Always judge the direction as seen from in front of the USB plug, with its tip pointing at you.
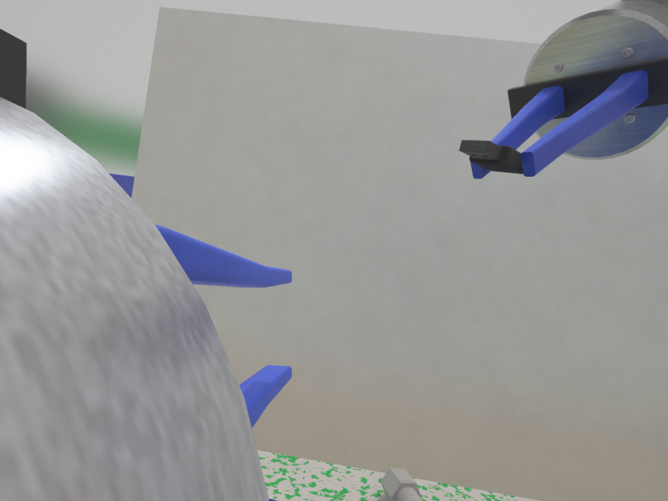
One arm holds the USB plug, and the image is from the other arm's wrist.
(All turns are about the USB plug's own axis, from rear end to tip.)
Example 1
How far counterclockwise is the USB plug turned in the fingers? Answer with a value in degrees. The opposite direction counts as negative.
-8
